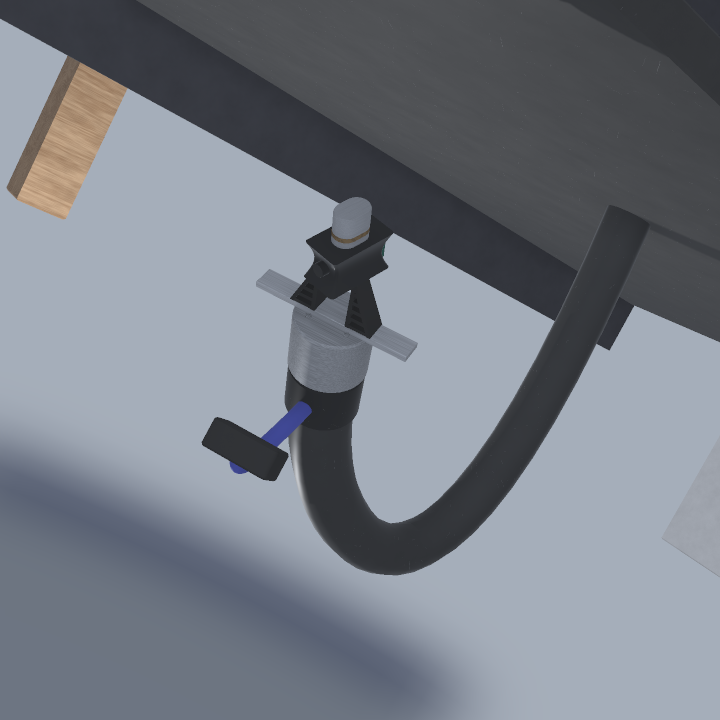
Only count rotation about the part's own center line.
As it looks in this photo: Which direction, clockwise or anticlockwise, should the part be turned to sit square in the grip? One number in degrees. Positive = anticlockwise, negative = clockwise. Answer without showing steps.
18
